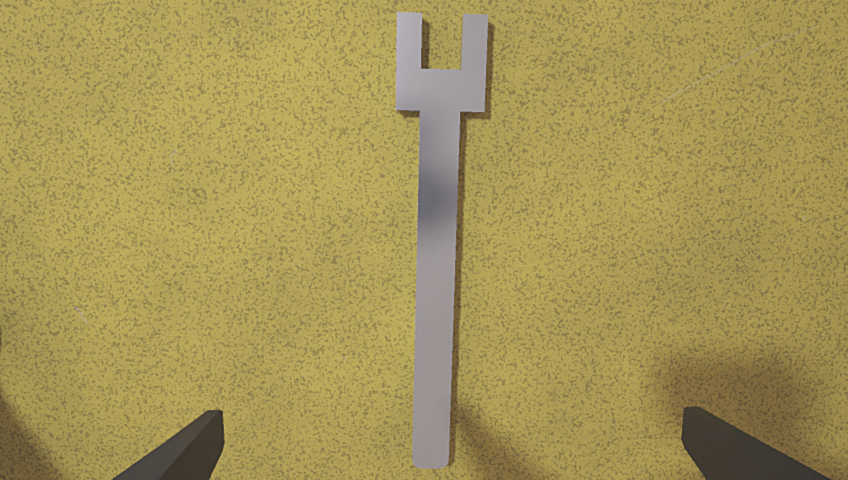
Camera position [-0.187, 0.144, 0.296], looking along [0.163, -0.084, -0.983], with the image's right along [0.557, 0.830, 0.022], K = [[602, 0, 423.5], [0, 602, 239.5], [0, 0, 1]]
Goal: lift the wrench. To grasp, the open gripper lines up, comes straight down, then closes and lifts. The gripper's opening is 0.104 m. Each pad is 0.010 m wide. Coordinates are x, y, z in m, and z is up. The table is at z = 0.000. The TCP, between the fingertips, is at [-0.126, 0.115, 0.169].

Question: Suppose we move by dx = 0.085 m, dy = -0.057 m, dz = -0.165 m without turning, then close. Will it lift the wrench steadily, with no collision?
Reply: No.

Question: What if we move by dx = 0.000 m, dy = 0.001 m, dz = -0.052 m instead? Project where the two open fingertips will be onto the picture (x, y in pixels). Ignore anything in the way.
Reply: [279, 342] and [612, 340]

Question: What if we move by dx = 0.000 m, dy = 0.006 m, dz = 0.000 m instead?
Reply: [245, 412] and [705, 409]

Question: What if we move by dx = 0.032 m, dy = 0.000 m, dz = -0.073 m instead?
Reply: [342, 394] and [634, 392]

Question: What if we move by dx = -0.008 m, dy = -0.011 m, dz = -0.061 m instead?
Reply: [238, 334] and [557, 332]

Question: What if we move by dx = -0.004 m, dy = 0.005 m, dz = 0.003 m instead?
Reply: [224, 407] and [696, 404]

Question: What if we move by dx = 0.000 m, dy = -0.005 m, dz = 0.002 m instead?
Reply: [204, 442] and [669, 439]

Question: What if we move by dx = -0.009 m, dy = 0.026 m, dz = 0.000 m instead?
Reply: [293, 334] and [763, 332]

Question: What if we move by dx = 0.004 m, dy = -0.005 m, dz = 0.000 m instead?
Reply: [219, 451] and [674, 448]
